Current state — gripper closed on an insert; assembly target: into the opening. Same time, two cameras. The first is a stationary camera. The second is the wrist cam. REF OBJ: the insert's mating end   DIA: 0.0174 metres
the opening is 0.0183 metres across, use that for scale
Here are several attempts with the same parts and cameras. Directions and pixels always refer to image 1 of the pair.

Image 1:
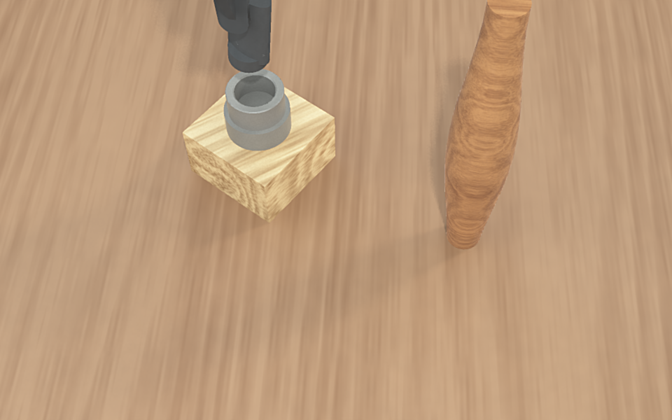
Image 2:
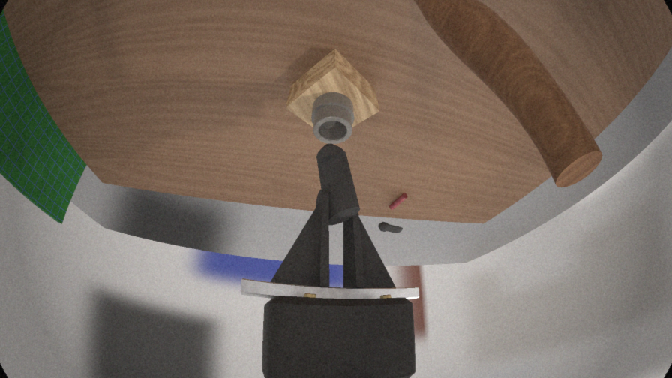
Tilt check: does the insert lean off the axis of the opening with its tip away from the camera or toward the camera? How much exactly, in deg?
away, 9°
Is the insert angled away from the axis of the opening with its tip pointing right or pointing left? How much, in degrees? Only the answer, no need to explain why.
left, 4°
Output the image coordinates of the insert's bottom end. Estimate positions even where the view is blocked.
(248, 65)
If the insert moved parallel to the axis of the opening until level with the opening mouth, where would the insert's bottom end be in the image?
(251, 86)

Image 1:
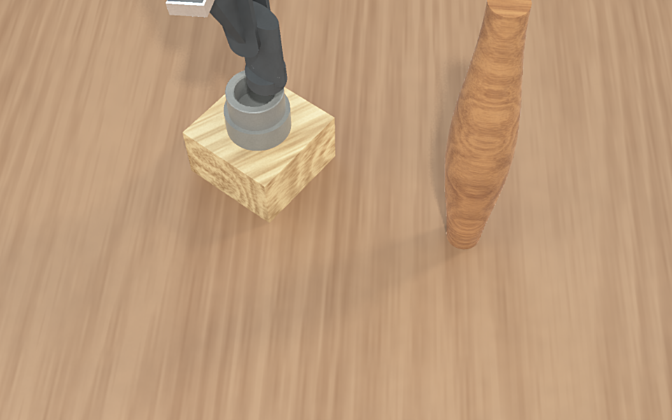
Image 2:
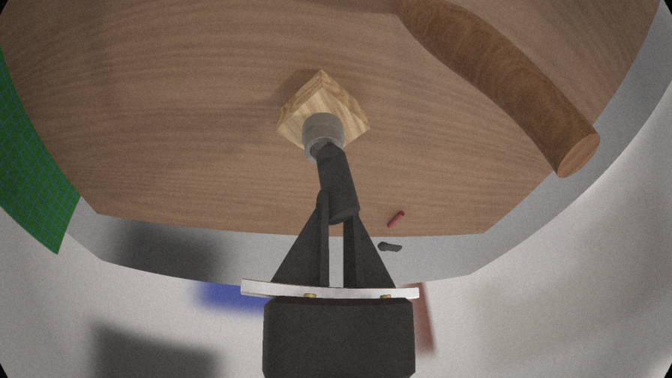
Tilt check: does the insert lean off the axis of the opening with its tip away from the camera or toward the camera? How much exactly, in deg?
away, 6°
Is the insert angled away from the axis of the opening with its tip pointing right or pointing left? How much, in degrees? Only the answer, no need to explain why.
right, 2°
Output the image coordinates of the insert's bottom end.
(268, 88)
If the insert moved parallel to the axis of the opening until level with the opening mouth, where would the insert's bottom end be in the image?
(269, 92)

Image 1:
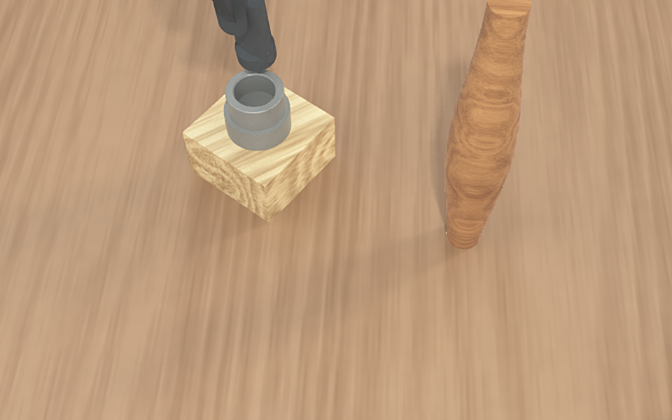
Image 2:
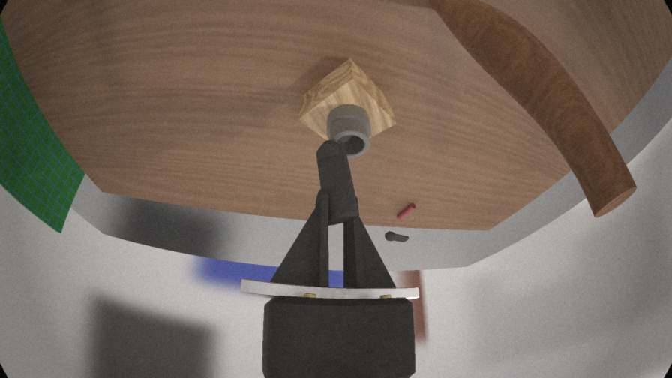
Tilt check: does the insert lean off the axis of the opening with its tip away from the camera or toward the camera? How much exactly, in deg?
away, 8°
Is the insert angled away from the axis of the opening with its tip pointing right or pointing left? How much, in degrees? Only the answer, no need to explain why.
right, 4°
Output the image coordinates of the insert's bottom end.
(259, 63)
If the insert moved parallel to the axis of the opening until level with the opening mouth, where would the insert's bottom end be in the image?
(259, 66)

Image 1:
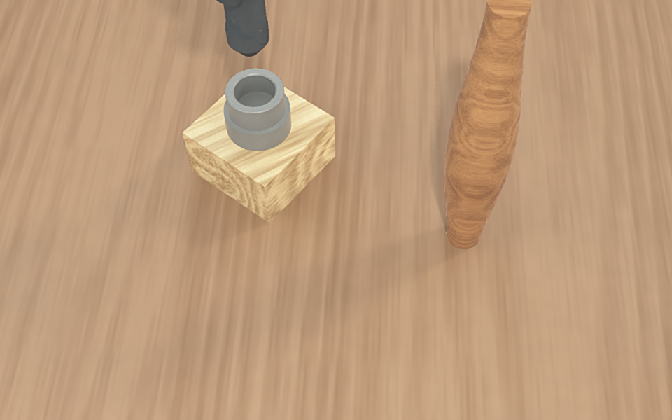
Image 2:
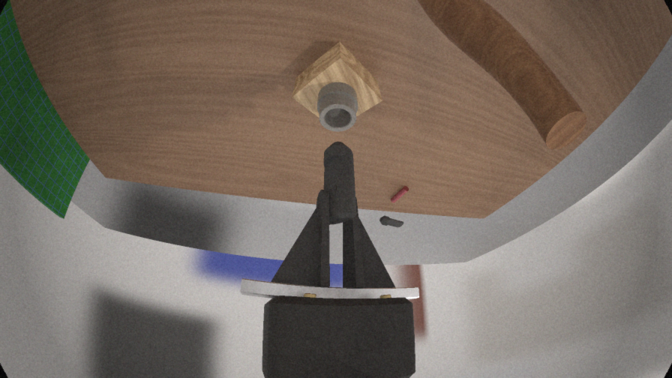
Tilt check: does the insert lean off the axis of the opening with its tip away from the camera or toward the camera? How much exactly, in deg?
0°
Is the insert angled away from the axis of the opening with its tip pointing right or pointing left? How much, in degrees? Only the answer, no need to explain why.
0°
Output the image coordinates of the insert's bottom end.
(249, 49)
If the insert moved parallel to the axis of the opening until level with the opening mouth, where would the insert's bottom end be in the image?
(254, 89)

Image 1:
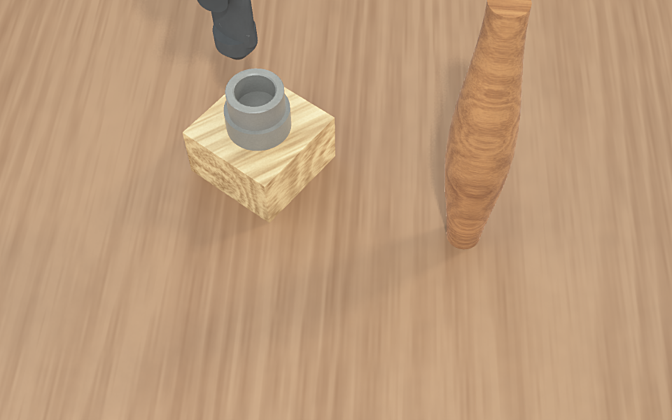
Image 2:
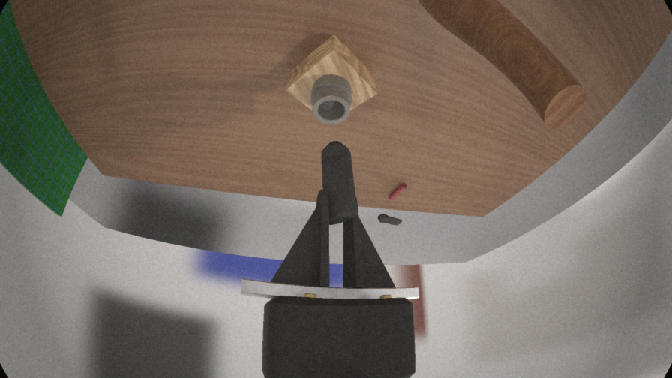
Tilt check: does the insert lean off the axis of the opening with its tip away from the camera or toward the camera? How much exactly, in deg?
away, 3°
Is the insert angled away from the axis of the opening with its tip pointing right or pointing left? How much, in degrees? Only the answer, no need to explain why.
right, 1°
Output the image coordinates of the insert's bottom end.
(238, 52)
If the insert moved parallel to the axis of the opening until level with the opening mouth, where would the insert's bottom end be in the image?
(244, 95)

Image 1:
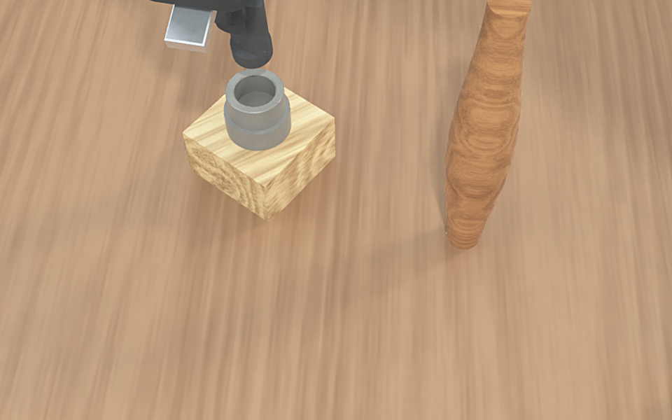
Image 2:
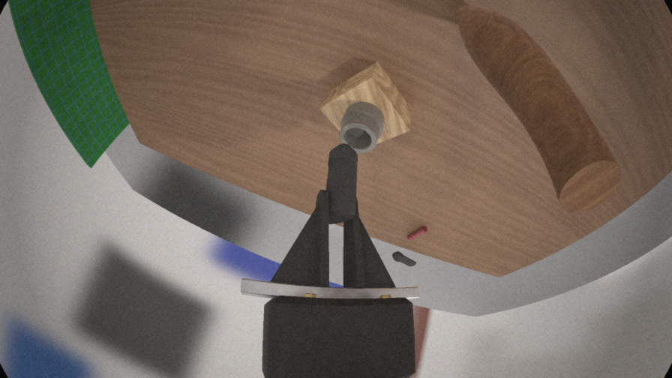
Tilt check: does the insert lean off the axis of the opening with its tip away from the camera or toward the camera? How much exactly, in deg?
away, 11°
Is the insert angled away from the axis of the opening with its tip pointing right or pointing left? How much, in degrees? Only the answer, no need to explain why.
right, 2°
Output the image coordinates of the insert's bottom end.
(254, 59)
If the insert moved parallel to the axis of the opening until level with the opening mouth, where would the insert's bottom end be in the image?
(256, 78)
